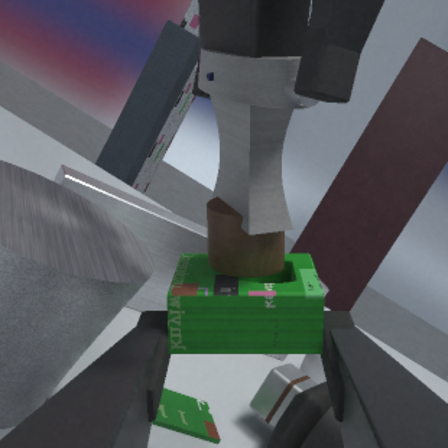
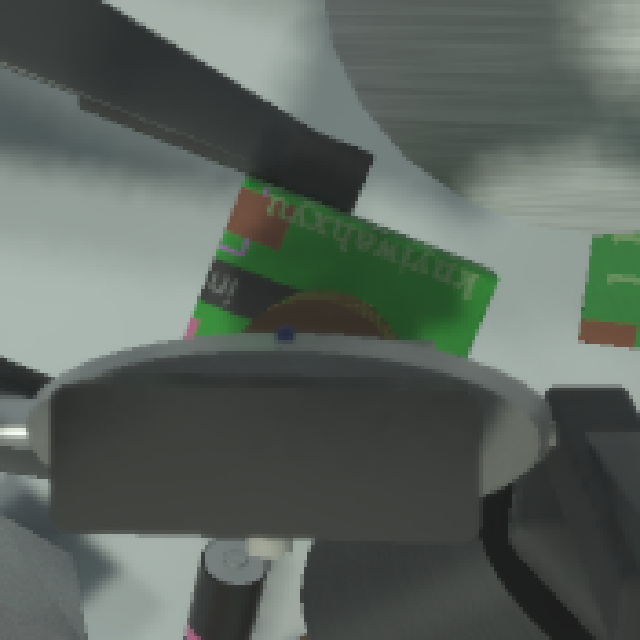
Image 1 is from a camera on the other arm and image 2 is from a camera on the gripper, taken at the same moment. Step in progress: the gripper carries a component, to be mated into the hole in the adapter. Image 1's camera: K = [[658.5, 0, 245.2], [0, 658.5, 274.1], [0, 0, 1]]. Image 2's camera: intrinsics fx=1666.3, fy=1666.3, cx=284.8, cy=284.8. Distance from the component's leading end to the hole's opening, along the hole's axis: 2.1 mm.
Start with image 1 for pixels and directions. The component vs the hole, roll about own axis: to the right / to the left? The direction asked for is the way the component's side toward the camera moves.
right
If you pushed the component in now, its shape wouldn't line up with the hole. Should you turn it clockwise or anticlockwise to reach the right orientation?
Turn it clockwise.
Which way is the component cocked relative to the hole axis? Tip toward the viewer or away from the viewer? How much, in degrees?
away, 5°
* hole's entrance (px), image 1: (269, 270)
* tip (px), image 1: (249, 262)
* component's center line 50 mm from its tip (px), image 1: (249, 67)
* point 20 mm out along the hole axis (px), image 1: (270, 196)
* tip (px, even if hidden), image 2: (322, 371)
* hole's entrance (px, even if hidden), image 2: (306, 407)
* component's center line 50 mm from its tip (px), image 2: (282, 431)
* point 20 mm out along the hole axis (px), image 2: (305, 436)
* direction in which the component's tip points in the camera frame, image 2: [0.10, -0.07, 0.99]
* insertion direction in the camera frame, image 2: [0.02, -0.10, 0.99]
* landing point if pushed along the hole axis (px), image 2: (322, 369)
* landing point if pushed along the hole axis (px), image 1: (248, 270)
